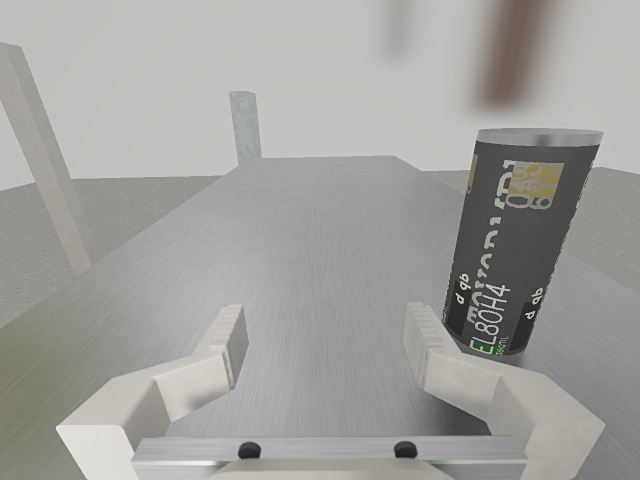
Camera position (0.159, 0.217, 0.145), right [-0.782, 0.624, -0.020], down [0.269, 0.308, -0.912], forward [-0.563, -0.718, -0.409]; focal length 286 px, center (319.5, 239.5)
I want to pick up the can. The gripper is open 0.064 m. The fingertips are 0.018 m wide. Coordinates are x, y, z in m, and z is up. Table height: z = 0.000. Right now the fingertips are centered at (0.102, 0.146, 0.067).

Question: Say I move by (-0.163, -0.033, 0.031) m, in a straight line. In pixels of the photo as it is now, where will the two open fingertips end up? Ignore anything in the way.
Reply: (419, 177) and (504, 176)

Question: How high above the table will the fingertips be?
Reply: 0.098 m

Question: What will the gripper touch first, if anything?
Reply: The can

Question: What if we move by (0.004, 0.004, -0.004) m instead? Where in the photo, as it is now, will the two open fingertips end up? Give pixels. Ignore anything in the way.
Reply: (241, 342) and (404, 340)

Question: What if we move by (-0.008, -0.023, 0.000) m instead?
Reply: (240, 292) and (374, 290)

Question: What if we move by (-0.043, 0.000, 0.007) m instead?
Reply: (326, 274) and (461, 272)
